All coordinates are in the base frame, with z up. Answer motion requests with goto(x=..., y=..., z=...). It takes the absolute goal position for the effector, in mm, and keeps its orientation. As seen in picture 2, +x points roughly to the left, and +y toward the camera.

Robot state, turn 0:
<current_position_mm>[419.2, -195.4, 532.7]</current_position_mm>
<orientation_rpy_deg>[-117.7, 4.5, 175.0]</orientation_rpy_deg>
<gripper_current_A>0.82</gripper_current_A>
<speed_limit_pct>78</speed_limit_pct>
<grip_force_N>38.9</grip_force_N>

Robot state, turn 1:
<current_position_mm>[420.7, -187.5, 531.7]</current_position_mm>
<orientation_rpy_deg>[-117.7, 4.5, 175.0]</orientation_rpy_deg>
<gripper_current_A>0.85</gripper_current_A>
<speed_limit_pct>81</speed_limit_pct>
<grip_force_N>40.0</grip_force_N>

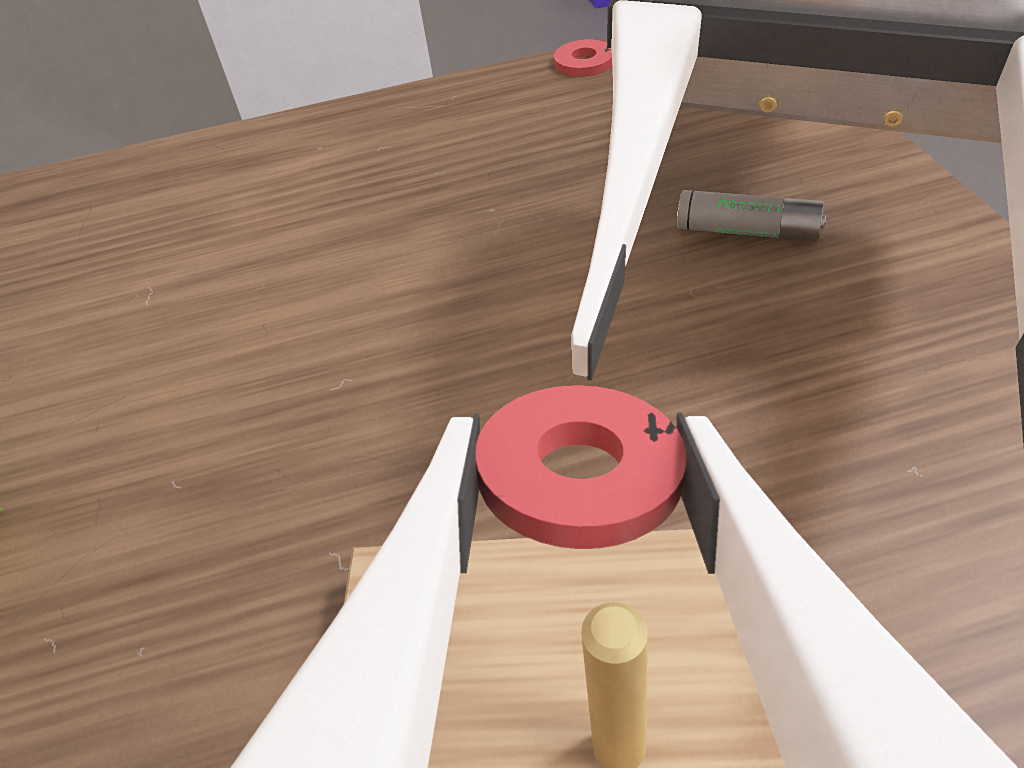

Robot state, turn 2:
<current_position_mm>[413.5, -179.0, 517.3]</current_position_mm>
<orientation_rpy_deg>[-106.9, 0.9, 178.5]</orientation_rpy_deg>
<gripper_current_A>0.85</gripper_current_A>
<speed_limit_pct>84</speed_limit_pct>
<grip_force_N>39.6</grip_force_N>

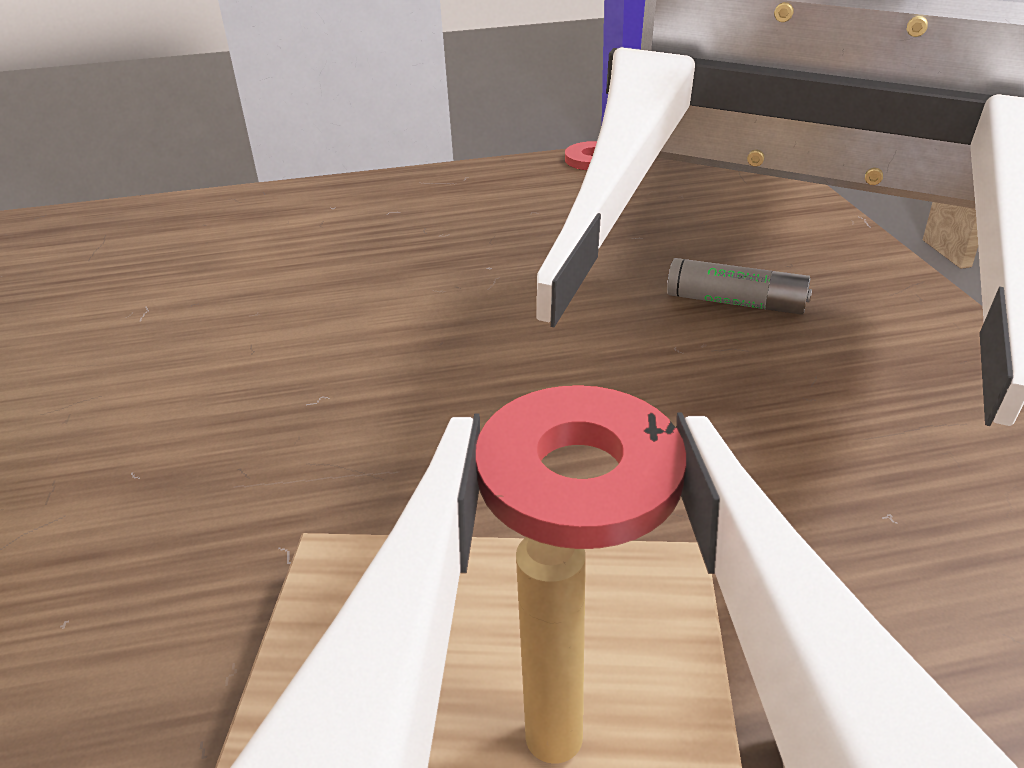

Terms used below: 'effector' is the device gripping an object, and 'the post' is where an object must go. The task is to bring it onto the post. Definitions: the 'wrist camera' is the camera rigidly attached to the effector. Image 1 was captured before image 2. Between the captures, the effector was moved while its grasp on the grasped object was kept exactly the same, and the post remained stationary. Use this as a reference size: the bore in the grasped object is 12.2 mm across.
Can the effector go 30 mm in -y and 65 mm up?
goto(x=413.5, y=-209.0, z=582.3)

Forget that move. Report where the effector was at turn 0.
[419.2, -195.4, 532.7]

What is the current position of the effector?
[413.5, -179.0, 517.3]
